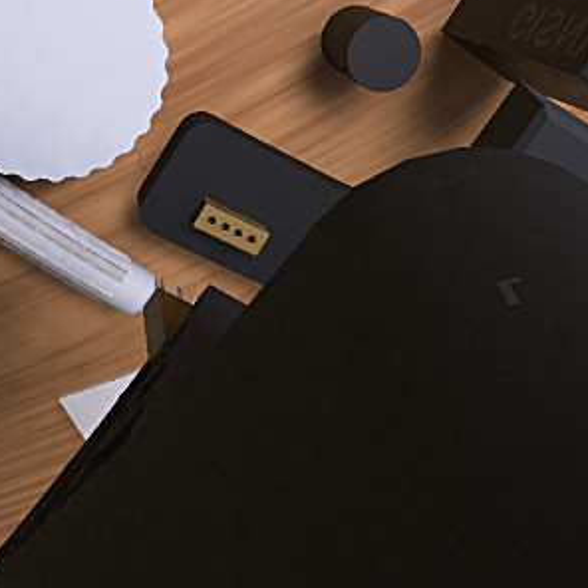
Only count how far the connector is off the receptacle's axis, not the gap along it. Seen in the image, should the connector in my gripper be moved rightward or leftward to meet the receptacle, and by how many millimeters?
Rightward, 12.5 mm
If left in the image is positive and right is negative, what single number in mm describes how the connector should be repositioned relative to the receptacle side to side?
-12.5 mm
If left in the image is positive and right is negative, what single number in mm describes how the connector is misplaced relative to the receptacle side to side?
+12.5 mm
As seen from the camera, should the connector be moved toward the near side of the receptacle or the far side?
far
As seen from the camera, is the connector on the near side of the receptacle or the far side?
near
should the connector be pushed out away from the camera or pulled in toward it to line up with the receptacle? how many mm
pushed out away from the camera, 11.8 mm
